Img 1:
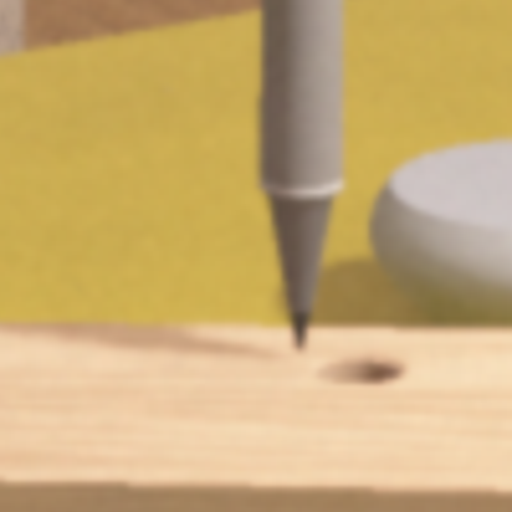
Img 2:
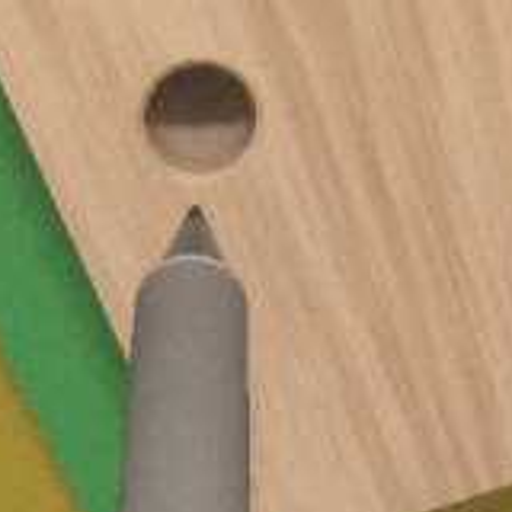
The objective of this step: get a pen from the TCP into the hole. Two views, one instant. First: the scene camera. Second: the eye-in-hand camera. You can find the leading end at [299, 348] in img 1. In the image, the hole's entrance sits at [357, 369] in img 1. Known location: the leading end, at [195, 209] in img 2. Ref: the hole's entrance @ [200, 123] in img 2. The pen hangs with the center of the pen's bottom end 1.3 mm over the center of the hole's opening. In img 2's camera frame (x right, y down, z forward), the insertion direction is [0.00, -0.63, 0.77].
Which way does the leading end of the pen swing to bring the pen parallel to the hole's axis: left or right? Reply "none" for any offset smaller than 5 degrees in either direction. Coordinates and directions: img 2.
none
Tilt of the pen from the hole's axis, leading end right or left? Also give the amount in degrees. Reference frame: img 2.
1 degree right
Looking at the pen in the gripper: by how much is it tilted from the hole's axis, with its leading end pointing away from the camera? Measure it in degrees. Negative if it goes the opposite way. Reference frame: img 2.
0
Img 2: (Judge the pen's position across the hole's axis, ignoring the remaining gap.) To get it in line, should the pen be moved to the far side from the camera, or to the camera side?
To the camera side, 8.1 mm.
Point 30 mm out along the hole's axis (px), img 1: [358, 136]
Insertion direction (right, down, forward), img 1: [0.00, 0.96, 0.29]
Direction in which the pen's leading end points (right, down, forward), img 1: [-0.01, 0.96, 0.27]
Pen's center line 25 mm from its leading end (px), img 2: [190, 327]
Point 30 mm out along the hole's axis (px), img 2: [201, 258]
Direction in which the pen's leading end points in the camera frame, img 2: [0.02, -0.64, 0.77]
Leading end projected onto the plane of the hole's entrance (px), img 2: [195, 203]
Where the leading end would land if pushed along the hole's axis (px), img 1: [299, 359]
